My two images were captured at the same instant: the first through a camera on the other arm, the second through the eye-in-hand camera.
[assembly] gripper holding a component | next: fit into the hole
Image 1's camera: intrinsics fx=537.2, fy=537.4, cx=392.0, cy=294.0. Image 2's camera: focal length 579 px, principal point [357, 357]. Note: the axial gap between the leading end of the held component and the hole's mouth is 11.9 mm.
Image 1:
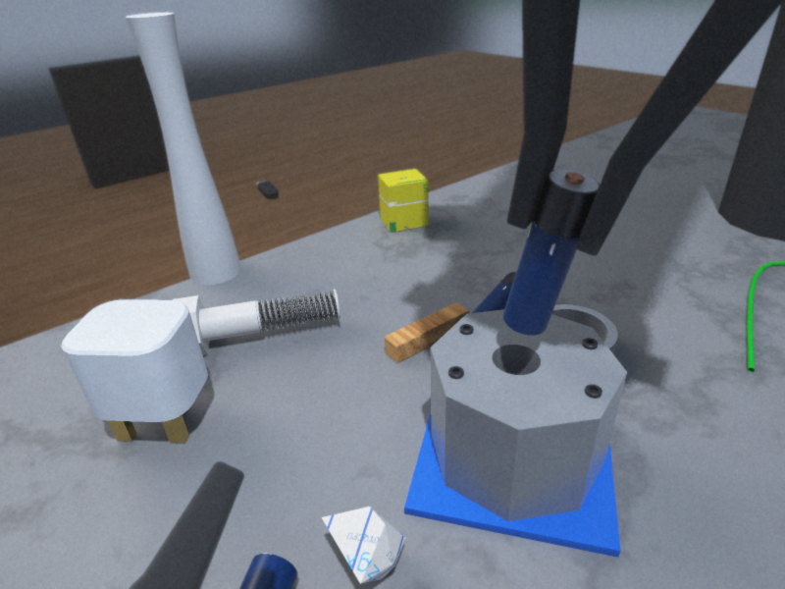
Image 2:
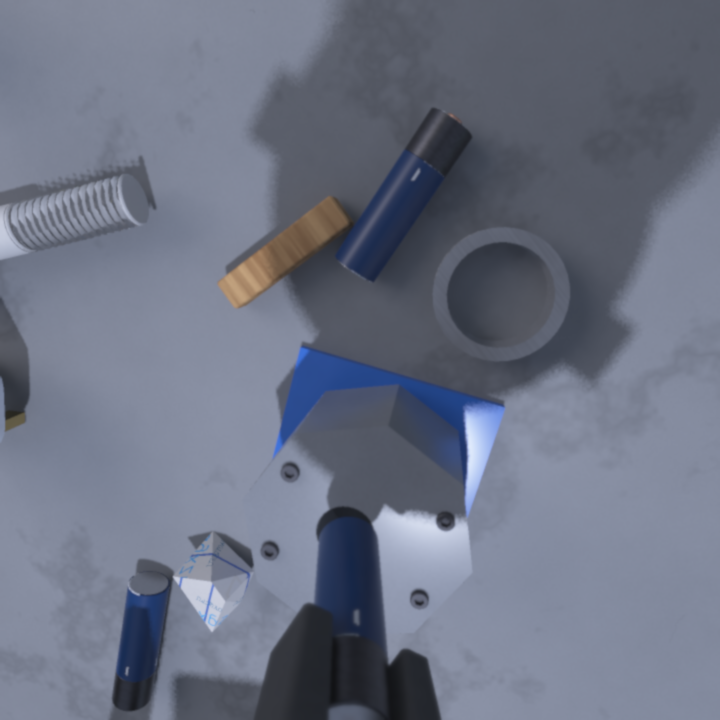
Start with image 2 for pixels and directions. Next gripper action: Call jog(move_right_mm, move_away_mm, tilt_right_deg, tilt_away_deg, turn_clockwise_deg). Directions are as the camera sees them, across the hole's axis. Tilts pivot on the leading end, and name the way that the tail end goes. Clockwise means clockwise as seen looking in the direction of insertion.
jog(-1.3, 5.2, -10, -4, 0)
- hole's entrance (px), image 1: [516, 359]
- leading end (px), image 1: [524, 320]
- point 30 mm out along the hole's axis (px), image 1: [524, 280]
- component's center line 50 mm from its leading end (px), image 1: [574, 180]
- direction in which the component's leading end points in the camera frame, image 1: [-0.11, 0.77, 0.62]
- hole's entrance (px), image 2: [345, 534]
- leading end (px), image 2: [348, 541]
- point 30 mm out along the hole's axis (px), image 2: [323, 604]
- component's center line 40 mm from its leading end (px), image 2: [348, 682]
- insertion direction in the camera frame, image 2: [0.14, -0.20, 0.97]
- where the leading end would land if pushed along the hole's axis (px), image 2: [355, 518]
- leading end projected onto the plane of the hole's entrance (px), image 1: [521, 349]

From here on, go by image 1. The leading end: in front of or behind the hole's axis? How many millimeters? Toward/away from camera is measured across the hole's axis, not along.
behind, 5 mm

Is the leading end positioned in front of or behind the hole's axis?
behind
